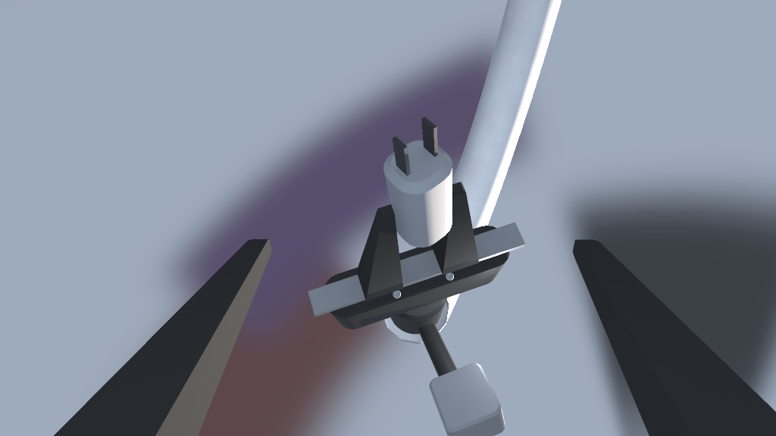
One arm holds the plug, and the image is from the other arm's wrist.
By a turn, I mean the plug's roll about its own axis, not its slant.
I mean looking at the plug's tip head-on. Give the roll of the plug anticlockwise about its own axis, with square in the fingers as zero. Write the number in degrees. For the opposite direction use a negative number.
20
